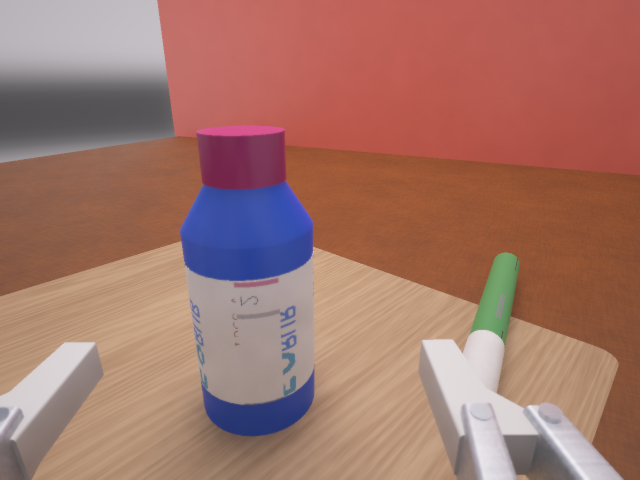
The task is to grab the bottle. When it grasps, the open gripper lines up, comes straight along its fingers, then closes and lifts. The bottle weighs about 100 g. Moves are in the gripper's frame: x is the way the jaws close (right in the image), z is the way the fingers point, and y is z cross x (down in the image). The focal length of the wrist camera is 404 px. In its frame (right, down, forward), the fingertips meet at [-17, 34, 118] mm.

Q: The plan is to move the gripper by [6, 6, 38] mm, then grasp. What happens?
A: It's held firmly, and lifts cleanly.
